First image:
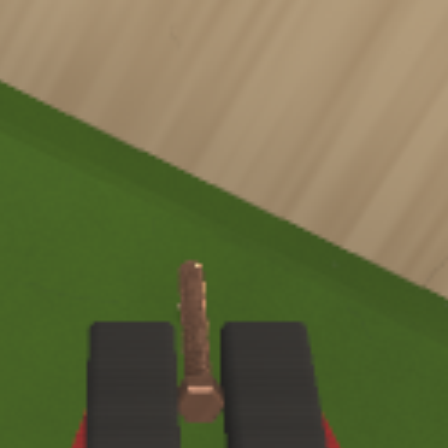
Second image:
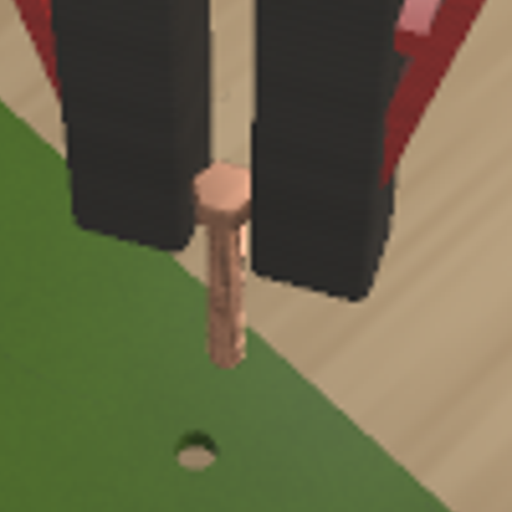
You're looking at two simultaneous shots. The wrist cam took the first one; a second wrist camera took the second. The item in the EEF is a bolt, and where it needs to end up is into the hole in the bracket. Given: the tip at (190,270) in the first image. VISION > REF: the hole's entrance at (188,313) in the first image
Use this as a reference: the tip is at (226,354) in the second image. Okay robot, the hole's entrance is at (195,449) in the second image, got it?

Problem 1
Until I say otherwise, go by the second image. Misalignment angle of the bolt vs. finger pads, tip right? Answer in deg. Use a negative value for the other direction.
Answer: 0

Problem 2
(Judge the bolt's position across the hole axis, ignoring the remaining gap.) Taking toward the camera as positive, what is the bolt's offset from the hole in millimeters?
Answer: -7.6 mm
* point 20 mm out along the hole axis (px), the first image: (196,427)
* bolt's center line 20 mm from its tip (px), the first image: (198,383)
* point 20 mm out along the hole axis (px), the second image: (191,319)
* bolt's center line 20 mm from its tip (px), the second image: (225,215)
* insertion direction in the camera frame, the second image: [0.01, 0.50, 0.87]
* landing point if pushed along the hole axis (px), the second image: (226,369)
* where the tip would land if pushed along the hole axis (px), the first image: (189,257)
